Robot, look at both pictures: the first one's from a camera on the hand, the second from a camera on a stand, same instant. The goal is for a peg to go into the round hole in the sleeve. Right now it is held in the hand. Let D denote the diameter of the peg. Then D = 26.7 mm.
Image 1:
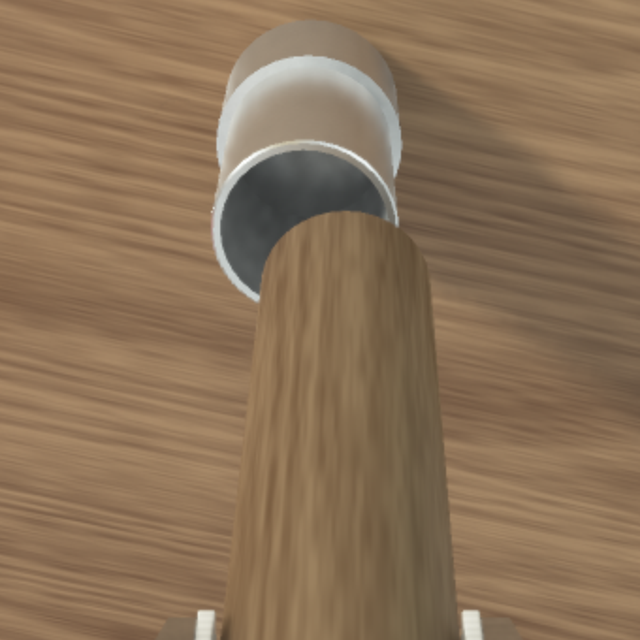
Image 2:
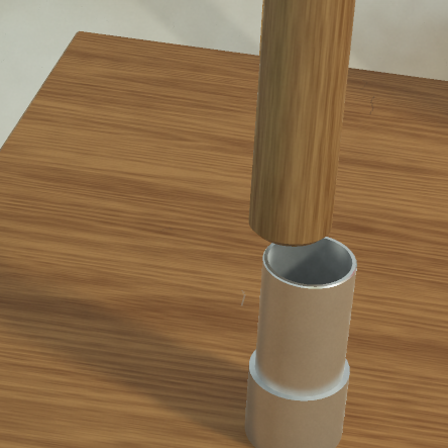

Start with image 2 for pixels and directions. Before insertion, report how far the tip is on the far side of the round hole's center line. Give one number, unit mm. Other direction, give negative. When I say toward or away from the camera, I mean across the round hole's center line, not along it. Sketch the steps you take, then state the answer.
Image 2: tip at [289, 228], round hole at [310, 259]
Image 1: tip at [346, 282], round hole at [304, 230]
Let g be the gap along the axis, d the offset away from image 2's camera, and s the offset to the right in image 2
s ≈ -7.4 mm
In image 2 it looks 9.2 mm out along the axis: 0.82 g + 0.57 d + 0.01 s = 9.2
In image 1 it looks 7.9 mm out along the axis: 0.35 g + 0.93 d - 0.08 s = 7.9
Solving: g = 7.9 mm, d = 4.9 mm
=> 4.9

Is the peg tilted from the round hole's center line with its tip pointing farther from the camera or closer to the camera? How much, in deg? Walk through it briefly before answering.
If it were straight, the peg would be seen about 56° from end-on
It's seen about 61° from end-on
Its back end leans 61 - 56 = 5° farther from the camera, so its tip points closer to the camera
=> closer, 5°

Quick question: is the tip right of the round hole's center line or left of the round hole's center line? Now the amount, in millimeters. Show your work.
Tip at [289, 228], round hole at [310, 259]
Gap along the axis ≈ 7.9 mm
Pushed straight in, it lands at [288, 248]
Its miss has a component of 23.1 px left
Scale that way ≈ 3.1 px/mm
Offset = 23.1 / 3.1 = 7.5 mm
=> left, 7.5 mm
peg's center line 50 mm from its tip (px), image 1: [343, 453]
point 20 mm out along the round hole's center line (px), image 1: [302, 277]
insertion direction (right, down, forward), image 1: [0.00, -0.35, 0.94]
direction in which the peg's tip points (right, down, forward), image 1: [0.01, -0.42, 0.91]
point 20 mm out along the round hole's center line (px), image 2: [315, 207]
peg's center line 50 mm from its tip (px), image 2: [302, 84]
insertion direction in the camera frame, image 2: [-0.09, 0.83, 0.56]
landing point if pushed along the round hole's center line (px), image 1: [345, 264]
